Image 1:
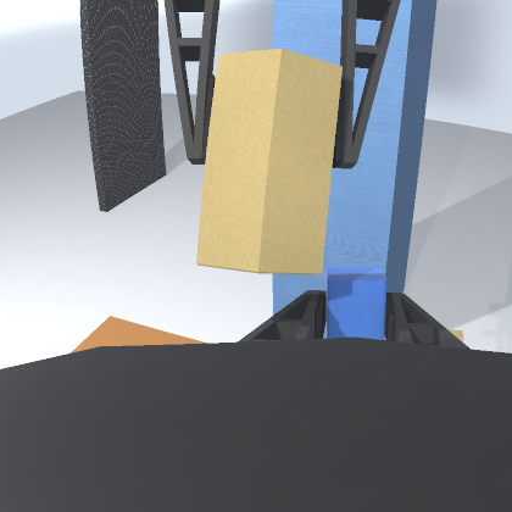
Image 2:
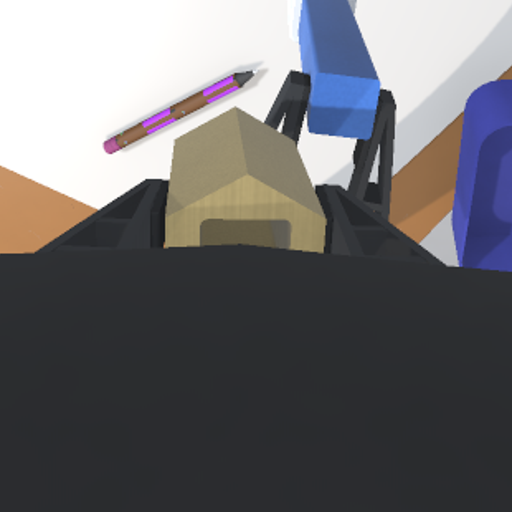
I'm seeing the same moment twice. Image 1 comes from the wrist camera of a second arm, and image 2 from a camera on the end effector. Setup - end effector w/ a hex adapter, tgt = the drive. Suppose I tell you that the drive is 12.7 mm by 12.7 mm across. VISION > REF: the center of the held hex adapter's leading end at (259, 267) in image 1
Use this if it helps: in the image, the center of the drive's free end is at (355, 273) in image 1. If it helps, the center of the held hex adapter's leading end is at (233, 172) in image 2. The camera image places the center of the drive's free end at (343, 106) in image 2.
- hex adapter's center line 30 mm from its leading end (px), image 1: (274, 113)
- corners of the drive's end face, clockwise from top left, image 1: (326, 267), (380, 267), (387, 280), (327, 280)
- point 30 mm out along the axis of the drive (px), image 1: (359, 137)
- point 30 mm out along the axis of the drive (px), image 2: (359, 177)
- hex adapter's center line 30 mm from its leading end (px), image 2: (241, 235)
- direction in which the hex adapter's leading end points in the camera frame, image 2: [-0.04, -0.34, 0.94]
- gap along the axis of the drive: 4.5 mm
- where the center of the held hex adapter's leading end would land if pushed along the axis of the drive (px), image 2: (234, 162)
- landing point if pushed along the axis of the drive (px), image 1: (260, 289)

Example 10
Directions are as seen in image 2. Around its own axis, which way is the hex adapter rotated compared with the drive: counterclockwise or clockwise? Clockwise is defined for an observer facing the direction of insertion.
counterclockwise

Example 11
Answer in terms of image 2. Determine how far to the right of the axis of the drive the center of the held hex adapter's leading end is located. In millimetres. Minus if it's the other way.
-21.9

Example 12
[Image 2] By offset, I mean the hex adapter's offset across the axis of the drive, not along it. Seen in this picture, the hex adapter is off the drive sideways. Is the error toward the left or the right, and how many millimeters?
Toward the left, 21.9 mm

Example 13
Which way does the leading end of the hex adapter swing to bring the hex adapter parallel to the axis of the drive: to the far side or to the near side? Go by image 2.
near side

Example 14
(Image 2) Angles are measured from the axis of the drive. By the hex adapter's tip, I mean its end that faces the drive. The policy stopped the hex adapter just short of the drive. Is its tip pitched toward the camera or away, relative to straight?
Its tip is pitched away from the camera.

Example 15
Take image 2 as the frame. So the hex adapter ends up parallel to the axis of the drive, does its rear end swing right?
no

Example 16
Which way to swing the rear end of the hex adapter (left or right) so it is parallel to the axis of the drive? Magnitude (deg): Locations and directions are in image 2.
left, 6°

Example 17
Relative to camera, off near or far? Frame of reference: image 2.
Far

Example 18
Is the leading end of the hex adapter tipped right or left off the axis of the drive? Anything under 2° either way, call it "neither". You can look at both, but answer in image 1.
left

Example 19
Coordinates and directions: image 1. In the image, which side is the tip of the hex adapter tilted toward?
Left

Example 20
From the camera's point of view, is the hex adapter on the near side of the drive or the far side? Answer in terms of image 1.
The near side.
